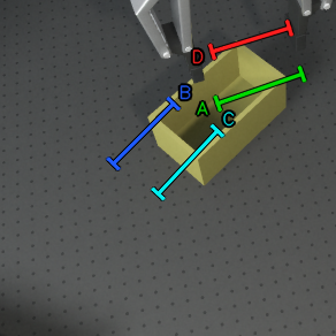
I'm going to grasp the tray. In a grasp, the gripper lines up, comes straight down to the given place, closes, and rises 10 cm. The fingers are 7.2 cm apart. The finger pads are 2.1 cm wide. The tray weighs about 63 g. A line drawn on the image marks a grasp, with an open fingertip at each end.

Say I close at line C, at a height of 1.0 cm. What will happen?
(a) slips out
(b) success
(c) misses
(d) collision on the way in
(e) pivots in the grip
b
